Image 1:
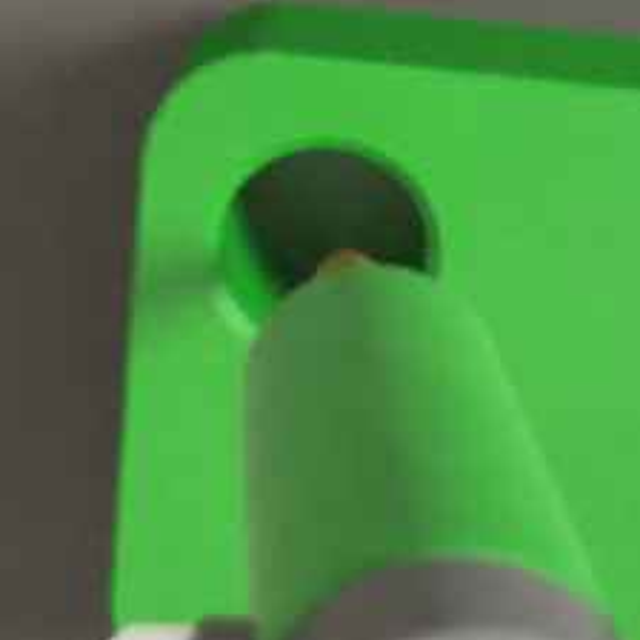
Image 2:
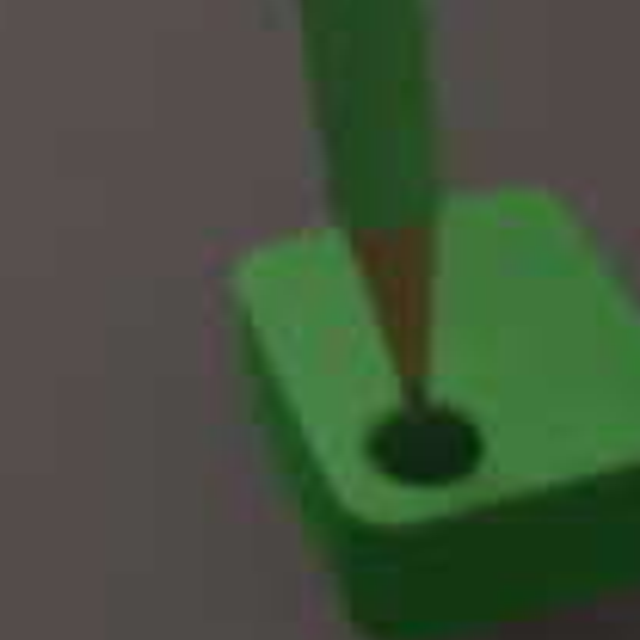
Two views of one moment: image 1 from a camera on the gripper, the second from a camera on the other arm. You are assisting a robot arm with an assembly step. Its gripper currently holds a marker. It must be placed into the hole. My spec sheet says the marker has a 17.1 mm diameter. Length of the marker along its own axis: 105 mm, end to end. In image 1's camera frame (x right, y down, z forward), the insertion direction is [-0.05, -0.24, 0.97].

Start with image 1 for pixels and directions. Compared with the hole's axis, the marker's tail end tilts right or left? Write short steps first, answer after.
Leading end at (340, 256)
50 mm back along its center line: (380, 432)
If it were straight, that would be at (305, 471)
The difference has a component of 67.3 px right
At about 16.17 px/mm, that's 67.3 / 16.17 = 4.2 mm
Its tail end leans asin(4.2 / 50) = 5° that way, so its leading end points left
=> right

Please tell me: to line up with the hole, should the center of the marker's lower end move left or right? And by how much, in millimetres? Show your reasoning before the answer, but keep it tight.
Leading end at (340, 256), hole at (322, 253)
Gap along the axis ≈ 1.8 mm
Pushed straight in, it lands at (341, 250)
Its miss has a component of 18.8 px right
Scale that way ≈ 12.03 px/mm
Offset = 18.8 / 12.03 = 1.6 mm
=> left, 1.6 mm

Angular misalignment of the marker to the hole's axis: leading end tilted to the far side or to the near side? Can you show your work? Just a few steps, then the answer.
If it were straight, the marker would be seen about 16° from end-on
It's seen about 13° from end-on
Its tail end leans 16 - 13 = 3° to the near side, so its leading end points to the far side
=> far side

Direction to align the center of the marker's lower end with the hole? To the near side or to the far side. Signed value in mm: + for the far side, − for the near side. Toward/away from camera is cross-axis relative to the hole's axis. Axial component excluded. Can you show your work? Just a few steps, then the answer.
Image 1: leading end at (340, 256), hole at (322, 253)
Image 2: leading end at (420, 427), hole at (427, 442)
Let g be the gap along the axis, d the offset away from image 1's camera, and s the offset to the right in image 1
s ≈ 1.6 mm
In image 1 it looks -0.1 mm out along the axis: 0.27 g + 0.96 d - 0.01 s = -0.1
In image 2 it looks 2.3 mm out along the axis: 0.74 g + 0.16 d + 0.65 s = 2.3
Solving: g = 1.8 mm, d = -0.6 mm
=> 0.6
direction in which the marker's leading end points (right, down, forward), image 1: [-0.14, -0.20, 0.97]
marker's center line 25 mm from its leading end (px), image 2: (400, 290)
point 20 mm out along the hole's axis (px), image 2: (423, 339)
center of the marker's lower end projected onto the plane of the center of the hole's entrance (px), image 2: (421, 436)

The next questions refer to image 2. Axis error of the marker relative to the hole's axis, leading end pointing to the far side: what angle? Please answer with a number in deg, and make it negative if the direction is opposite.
-4
